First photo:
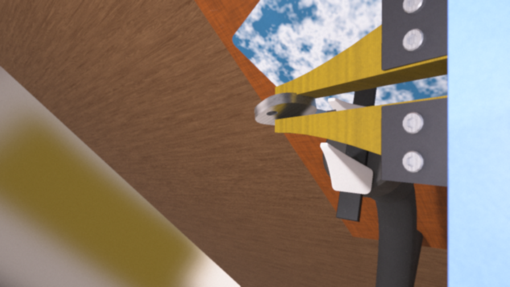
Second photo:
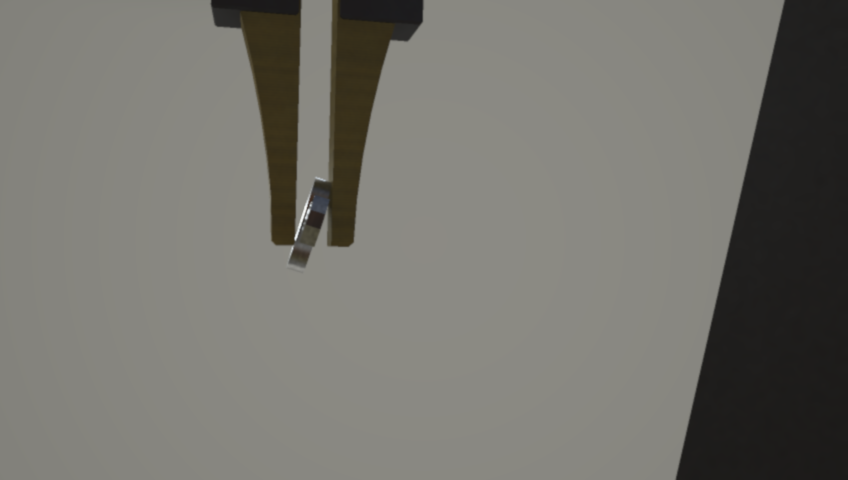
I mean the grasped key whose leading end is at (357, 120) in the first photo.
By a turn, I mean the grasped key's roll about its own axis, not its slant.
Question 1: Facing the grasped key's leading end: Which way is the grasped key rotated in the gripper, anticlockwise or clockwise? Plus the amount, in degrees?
Clockwise, 16 degrees

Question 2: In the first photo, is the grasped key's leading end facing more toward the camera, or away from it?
Away

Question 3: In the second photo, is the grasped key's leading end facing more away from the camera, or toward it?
Toward

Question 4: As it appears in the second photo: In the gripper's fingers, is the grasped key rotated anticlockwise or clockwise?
Clockwise

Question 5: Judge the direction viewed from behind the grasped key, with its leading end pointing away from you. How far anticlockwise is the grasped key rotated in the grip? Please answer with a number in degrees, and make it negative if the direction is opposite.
16
